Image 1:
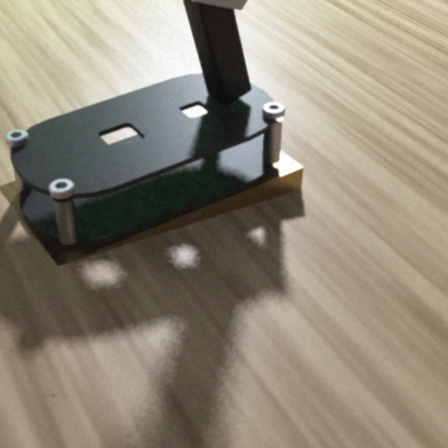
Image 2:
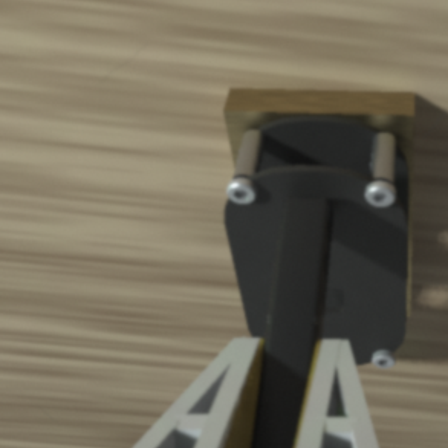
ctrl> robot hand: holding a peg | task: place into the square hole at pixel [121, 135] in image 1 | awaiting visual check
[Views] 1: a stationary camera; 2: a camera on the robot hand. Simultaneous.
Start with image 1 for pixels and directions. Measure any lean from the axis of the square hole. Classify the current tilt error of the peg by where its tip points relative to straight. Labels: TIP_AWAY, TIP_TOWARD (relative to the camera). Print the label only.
TIP_AWAY
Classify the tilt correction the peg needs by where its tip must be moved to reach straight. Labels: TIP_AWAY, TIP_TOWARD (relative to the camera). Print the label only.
TIP_TOWARD
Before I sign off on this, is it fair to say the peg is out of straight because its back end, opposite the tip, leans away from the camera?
No
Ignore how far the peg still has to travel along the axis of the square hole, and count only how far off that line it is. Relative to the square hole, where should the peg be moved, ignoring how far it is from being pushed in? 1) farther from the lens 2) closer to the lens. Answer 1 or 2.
2
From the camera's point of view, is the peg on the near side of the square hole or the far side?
The far side.
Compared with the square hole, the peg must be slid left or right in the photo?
Left
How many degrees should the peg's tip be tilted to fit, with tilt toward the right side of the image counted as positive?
-12°
